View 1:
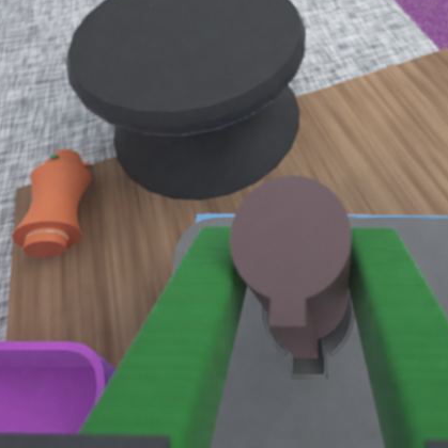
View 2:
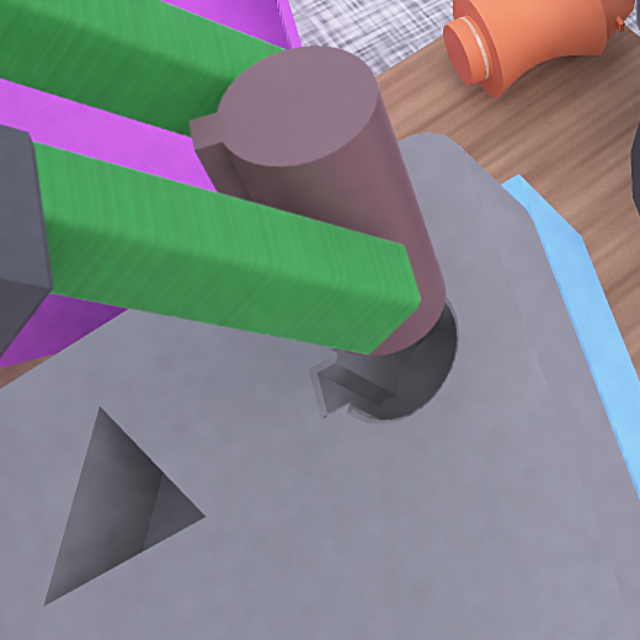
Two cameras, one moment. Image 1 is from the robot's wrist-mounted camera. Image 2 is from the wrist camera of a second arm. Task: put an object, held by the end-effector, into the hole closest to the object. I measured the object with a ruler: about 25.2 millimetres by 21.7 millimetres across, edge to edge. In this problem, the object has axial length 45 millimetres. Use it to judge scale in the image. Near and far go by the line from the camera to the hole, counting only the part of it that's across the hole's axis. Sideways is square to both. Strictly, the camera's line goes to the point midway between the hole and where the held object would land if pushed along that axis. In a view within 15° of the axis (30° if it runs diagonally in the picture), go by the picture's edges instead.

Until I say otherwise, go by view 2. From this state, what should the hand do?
Tilt the object's tail end 20° down in the image and 8° farther from the camera, pivoting on its tip. Shift the object 6.0 mm down in the image and 3.1 mm farther from the camera. Then guide it straight in.
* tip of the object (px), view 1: (306, 290)
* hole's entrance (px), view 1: (308, 309)
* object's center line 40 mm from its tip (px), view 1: (292, 240)
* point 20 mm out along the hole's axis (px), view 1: (310, 327)
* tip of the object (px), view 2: (380, 300)
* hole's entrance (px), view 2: (392, 350)
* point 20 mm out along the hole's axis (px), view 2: (323, 308)
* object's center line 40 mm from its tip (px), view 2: (307, 129)
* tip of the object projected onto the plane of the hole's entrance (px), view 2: (422, 328)
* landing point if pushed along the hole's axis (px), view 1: (305, 282)
